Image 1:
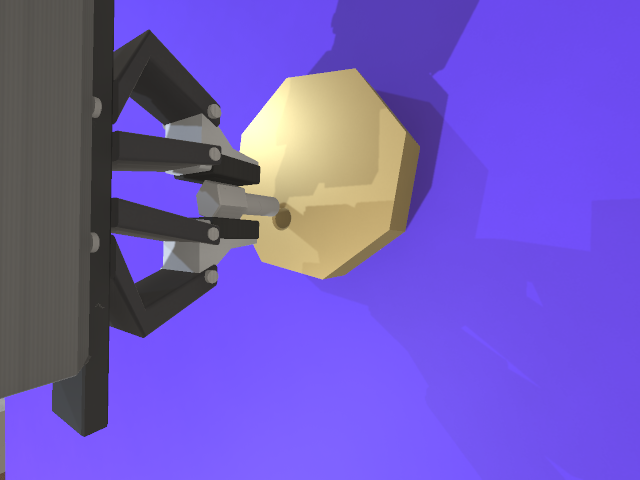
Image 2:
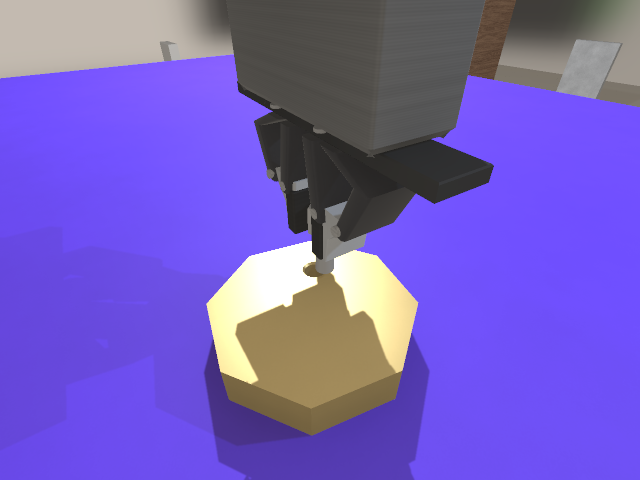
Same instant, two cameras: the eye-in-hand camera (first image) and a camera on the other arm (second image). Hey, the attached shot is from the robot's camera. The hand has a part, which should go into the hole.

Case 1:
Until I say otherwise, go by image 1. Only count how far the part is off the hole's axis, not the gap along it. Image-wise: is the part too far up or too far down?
Too far up
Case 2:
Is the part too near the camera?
No
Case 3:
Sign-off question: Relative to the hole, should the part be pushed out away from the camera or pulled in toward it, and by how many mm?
In toward the camera, 3.9 mm
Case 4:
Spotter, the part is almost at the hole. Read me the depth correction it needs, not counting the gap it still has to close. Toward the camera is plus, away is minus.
+3.9 mm
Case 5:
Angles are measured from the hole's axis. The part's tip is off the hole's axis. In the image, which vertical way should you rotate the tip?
Down
